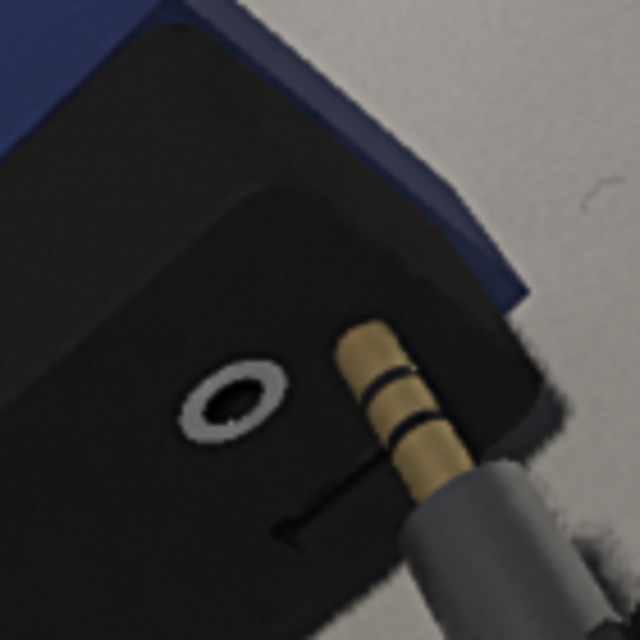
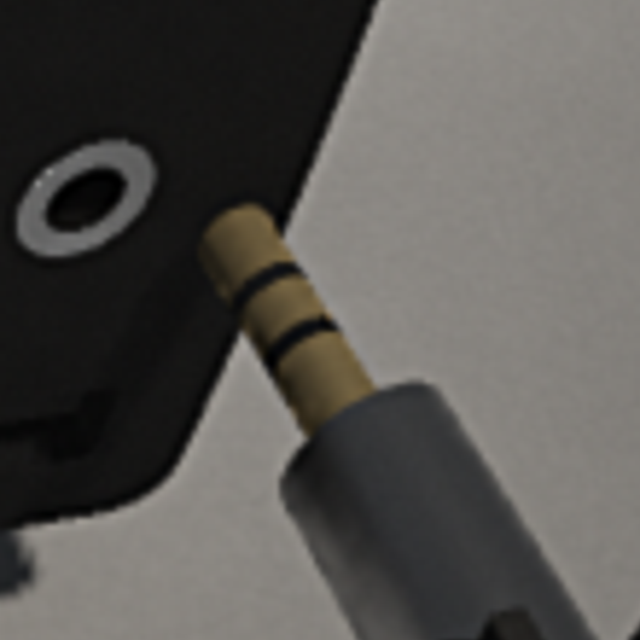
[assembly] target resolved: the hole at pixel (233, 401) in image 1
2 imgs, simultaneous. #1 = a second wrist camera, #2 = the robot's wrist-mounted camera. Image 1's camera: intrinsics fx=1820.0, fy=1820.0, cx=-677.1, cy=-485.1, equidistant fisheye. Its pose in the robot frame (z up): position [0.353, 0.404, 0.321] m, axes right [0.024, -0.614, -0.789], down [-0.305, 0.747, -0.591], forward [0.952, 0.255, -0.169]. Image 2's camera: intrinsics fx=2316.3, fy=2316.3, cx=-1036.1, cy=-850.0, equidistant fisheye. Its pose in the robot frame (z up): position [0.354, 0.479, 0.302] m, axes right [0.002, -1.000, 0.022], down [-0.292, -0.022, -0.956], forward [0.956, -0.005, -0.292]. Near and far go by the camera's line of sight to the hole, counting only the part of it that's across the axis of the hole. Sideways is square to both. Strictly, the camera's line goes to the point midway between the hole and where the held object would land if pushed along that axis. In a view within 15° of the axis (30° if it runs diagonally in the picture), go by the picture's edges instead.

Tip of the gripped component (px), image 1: [359, 339]
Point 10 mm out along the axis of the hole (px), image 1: [296, 526]
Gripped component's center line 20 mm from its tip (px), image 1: [511, 597]
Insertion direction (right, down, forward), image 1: [0.02, -0.30, 0.95]
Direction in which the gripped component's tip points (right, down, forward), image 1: [0.02, -0.30, 0.95]
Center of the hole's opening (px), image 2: [85, 199]
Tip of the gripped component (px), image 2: [228, 229]
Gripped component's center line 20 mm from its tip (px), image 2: [425, 555]
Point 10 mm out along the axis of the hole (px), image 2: [175, 359]
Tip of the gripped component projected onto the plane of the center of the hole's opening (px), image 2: [218, 213]
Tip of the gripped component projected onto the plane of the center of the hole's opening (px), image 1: [351, 327]
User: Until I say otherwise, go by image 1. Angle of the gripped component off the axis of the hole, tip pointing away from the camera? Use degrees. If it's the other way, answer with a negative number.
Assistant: 0
